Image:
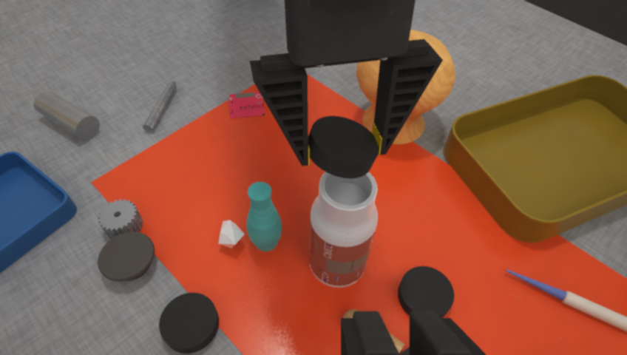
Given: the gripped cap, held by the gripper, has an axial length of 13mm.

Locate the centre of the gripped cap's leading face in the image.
(339, 153)
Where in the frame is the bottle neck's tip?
(348, 185)
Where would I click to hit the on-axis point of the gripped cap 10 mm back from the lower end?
(344, 142)
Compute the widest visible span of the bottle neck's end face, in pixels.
56 px
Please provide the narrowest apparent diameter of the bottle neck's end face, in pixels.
44 px
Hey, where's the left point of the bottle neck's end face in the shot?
(320, 182)
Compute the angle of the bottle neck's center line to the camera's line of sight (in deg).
37.4 degrees
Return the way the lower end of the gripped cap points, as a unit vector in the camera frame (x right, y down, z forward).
[-0.28, 0.69, 0.67]
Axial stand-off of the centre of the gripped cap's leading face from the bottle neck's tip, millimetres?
29.9 mm
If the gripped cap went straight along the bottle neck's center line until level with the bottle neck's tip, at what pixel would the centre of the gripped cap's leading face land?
(336, 181)
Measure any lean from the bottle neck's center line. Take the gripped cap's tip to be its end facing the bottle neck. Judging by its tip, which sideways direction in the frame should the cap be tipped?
Right
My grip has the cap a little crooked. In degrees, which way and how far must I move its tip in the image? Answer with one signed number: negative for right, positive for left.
-13.8°
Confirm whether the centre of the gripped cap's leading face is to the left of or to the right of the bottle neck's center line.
Left
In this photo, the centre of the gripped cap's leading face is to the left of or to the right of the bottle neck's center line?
Left
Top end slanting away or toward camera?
away
